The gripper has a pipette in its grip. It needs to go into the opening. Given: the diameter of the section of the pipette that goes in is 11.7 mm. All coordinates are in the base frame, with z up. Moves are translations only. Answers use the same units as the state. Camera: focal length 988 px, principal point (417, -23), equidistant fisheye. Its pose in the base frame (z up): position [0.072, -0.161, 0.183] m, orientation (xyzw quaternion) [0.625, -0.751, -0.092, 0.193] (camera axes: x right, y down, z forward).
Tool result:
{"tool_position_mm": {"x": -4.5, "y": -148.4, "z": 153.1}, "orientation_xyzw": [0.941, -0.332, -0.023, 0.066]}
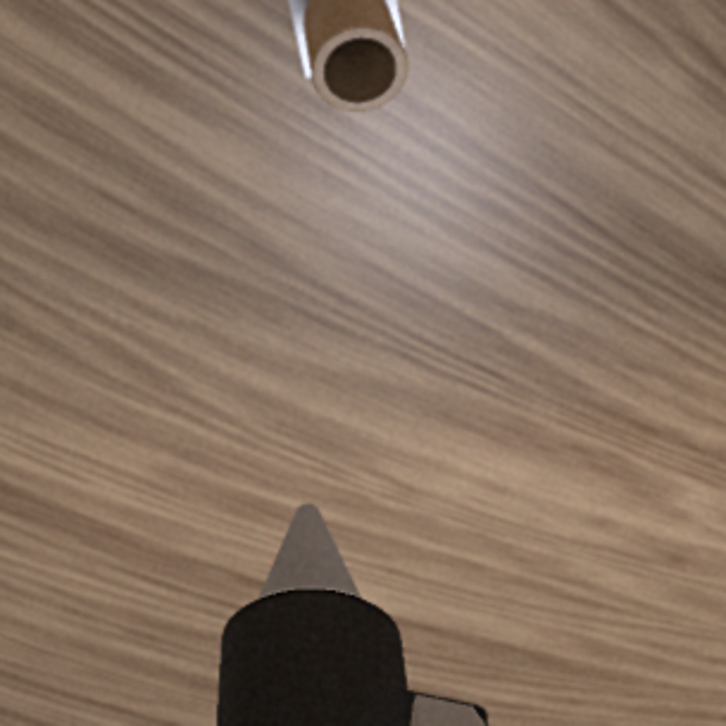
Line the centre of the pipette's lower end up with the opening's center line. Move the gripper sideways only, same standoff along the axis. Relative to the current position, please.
{"x": 4.5, "y": -16.9, "z": 0.0}
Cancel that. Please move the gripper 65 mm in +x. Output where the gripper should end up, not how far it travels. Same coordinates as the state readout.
{"x": 60.5, "y": -148.4, "z": 153.1}
